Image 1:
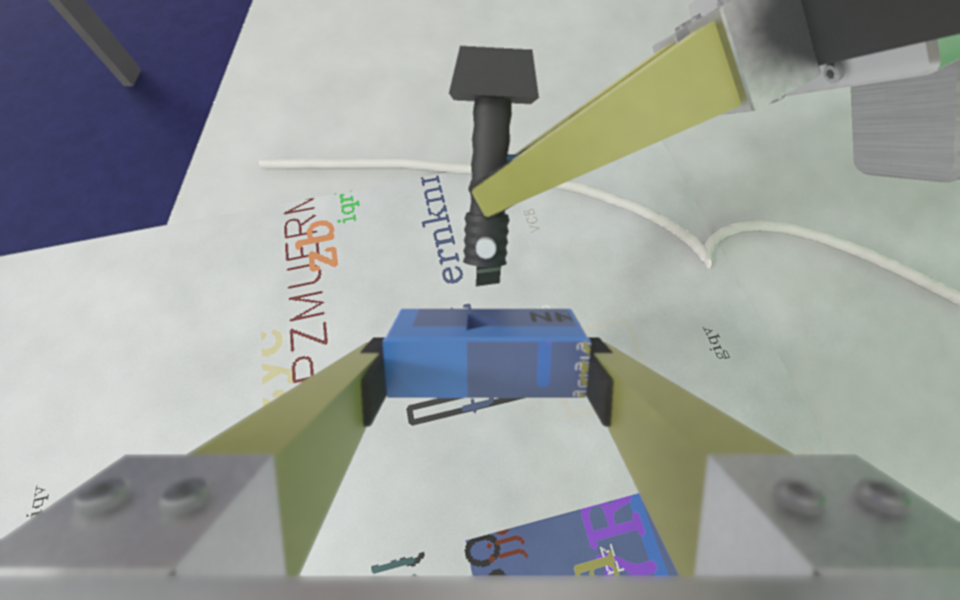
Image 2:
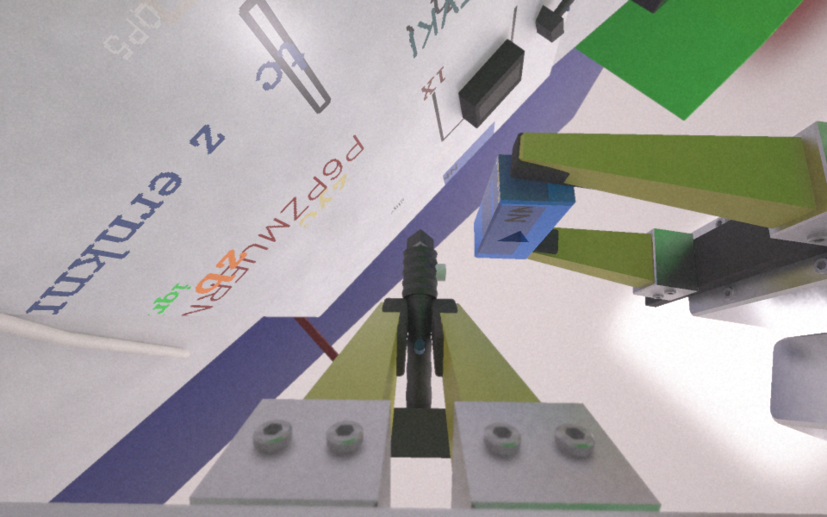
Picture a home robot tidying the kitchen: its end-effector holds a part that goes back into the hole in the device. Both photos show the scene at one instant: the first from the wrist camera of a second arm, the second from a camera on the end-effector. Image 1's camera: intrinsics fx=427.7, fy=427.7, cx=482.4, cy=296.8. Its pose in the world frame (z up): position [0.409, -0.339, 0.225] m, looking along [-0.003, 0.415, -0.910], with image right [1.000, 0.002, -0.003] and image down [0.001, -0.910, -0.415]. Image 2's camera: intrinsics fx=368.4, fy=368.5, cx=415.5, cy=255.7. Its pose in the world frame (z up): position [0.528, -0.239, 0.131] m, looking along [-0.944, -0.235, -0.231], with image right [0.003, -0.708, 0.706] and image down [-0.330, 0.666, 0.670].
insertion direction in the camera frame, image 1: [0.00, 0.95, 0.32]
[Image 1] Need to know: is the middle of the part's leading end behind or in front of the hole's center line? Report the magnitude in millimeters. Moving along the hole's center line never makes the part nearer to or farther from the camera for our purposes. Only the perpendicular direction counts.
33 mm behind
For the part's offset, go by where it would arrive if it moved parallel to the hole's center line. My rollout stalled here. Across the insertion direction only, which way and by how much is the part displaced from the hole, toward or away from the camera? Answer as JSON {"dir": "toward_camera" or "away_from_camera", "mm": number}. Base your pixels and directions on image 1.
{"dir": "away_from_camera", "mm": 33}
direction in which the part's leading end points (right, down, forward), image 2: [0.01, -0.93, 0.37]
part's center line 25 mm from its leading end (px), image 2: [419, 305]
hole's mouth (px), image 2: [515, 238]
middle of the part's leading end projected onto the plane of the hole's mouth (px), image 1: [483, 284]
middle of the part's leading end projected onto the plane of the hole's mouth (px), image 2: [420, 233]
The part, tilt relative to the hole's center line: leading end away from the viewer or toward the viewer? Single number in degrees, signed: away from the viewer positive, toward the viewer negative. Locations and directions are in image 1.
1
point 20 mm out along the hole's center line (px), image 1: [479, 245]
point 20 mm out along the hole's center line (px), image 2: [518, 294]
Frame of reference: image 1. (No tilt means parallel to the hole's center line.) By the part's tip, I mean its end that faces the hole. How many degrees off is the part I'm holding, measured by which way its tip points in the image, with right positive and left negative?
-3°
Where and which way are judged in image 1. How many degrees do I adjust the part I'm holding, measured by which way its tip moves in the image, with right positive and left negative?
3°
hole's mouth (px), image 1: [479, 321]
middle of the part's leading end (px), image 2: [420, 235]
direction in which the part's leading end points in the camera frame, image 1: [-0.05, 0.94, 0.34]
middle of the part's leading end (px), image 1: [483, 282]
